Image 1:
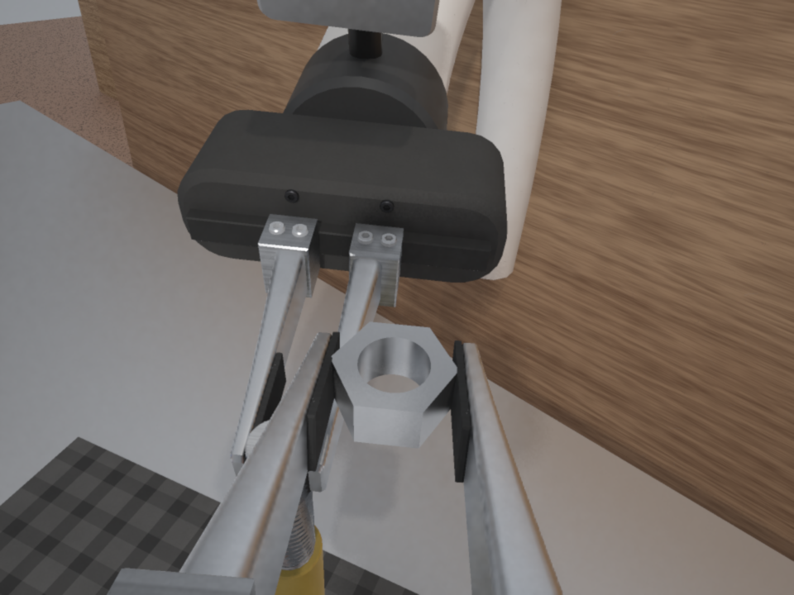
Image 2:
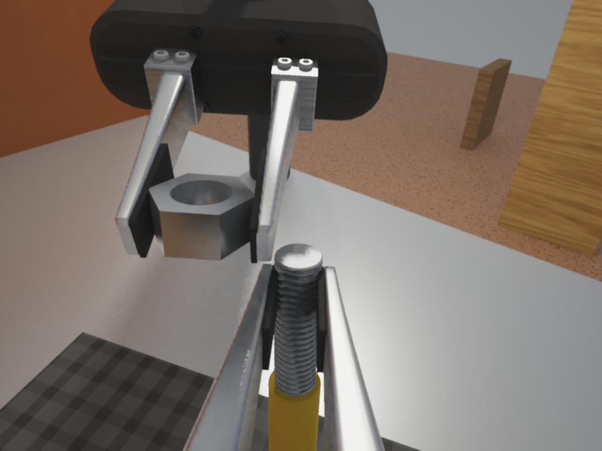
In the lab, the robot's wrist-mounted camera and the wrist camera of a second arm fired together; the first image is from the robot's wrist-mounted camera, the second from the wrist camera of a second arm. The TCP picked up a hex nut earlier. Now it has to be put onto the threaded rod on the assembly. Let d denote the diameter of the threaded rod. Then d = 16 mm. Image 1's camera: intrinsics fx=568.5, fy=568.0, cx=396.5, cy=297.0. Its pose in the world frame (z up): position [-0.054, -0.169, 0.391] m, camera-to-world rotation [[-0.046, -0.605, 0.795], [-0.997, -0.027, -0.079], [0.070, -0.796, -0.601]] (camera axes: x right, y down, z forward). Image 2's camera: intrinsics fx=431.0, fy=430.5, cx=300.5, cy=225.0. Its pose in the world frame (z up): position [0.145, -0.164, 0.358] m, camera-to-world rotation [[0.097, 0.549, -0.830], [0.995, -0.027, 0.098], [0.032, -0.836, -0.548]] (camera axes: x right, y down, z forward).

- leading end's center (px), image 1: (392, 400)
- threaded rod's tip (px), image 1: (276, 443)
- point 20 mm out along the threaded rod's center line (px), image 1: (270, 392)
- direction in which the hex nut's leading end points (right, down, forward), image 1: [-0.04, 0.74, 0.67]
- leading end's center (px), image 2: (204, 235)
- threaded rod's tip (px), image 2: (298, 255)
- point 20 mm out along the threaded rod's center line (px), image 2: (300, 197)
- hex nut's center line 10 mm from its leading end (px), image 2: (202, 203)
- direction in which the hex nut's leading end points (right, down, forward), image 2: [-0.06, 0.88, 0.47]
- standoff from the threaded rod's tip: 10.8 mm
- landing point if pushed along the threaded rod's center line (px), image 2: (207, 266)
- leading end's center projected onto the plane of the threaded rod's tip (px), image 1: (389, 426)
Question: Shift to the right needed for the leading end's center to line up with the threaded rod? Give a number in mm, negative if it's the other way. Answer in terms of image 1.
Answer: -28.2
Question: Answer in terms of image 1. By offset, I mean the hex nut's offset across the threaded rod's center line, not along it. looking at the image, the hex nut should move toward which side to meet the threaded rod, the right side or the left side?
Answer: the left side
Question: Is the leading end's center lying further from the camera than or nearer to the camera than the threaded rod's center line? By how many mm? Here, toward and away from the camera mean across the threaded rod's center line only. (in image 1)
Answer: 3.5 mm further
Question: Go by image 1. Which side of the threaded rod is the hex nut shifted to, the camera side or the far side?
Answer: The far side, 3.5 mm.
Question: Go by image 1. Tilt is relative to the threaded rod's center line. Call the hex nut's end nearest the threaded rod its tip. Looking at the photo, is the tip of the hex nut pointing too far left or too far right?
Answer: It's pointing too far right.
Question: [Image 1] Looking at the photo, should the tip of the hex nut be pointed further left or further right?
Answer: It should be pointed further left.
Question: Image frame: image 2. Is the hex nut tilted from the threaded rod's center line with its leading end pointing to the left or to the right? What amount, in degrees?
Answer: 2° left
